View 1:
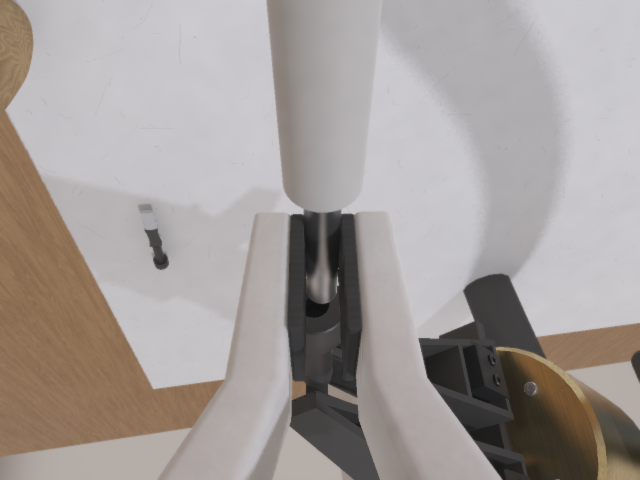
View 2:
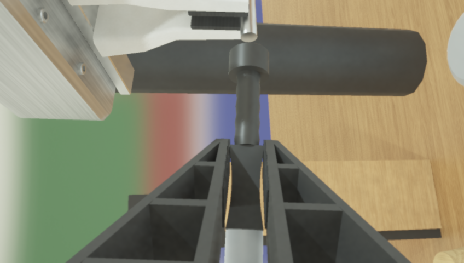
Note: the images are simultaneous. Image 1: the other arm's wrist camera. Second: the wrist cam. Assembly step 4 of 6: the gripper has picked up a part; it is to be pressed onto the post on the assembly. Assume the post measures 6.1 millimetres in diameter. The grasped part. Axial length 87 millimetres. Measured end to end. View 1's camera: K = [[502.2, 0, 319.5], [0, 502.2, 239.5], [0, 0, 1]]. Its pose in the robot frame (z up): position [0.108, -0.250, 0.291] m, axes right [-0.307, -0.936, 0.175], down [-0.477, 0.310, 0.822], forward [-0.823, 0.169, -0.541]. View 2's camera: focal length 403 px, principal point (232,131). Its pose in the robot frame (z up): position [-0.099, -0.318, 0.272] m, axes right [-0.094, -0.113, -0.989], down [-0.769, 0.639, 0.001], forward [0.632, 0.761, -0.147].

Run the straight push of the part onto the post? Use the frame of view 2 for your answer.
Not yet. Tilt the part's tail end 4 degrees right, pivoting on its leading end. Shift the part 1.7 mm towards the camera. Then slide it straight on.
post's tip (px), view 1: (321,290)
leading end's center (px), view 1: (313,304)
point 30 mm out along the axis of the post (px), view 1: (321,348)
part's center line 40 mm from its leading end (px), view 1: (317,380)
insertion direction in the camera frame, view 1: [0.00, -0.57, -0.82]
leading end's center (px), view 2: (249,53)
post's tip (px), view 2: (248,37)
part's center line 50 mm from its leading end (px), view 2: (245,189)
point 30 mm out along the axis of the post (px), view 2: (252,113)
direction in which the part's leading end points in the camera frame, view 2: [0.04, -0.93, 0.37]
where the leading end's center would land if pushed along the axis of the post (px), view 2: (248,39)
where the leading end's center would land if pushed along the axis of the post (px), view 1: (313,290)
